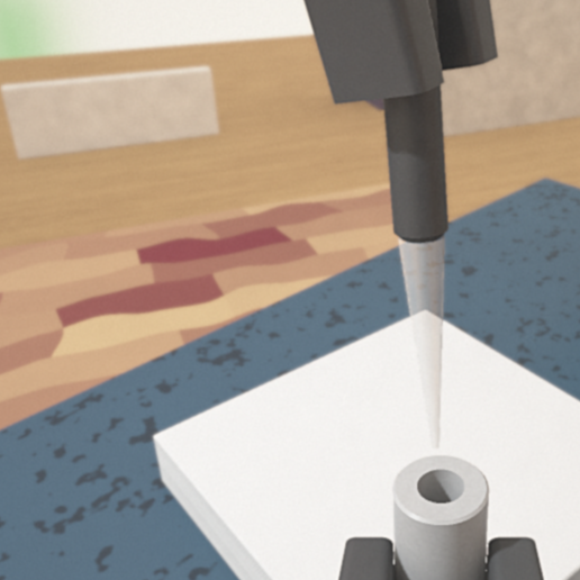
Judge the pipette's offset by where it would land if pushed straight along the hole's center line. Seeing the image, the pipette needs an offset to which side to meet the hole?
The right

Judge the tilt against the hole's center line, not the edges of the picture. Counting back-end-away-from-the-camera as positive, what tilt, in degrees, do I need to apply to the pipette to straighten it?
-7 degrees

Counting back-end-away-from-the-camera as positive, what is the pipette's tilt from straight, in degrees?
7 degrees

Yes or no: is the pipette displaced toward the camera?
No

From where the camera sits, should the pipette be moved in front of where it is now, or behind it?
in front

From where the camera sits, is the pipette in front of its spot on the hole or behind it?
behind

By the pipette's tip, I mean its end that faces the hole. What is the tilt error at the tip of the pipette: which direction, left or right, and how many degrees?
Right, 4°

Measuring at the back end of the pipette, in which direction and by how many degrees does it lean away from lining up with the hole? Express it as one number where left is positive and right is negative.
+4°
